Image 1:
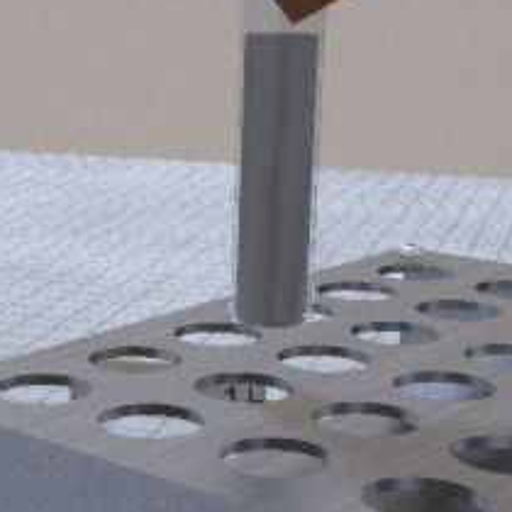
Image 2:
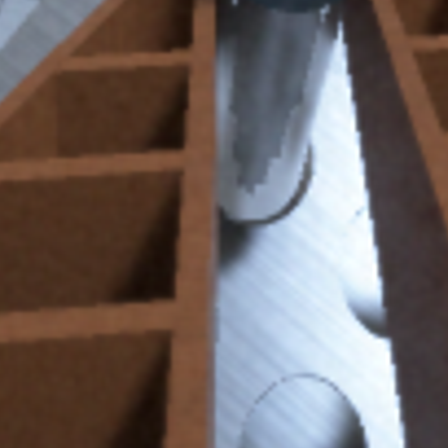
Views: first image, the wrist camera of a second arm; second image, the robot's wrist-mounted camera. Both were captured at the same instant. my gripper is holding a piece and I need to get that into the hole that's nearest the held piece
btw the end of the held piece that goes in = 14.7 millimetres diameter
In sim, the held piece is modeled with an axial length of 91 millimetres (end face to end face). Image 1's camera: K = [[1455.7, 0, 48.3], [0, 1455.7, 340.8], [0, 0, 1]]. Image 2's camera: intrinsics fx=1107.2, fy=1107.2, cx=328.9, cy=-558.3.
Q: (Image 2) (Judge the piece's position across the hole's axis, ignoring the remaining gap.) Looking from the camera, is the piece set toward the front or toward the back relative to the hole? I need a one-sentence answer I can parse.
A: It is set toward the front.

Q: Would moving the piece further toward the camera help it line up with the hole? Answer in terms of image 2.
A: No

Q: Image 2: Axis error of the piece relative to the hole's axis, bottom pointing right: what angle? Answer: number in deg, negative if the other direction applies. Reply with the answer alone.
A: -1
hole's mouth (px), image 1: (243, 386)
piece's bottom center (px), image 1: (270, 319)
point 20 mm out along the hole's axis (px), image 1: (247, 280)
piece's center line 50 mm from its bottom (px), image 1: (281, 35)
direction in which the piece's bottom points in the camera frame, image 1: [0.00, 0.97, 0.25]
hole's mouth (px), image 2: (258, 159)
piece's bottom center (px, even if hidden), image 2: (253, 164)
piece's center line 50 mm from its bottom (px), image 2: (275, 34)
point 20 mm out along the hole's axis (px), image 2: (262, 116)
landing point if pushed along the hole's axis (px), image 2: (250, 191)
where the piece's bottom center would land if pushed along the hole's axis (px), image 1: (267, 389)
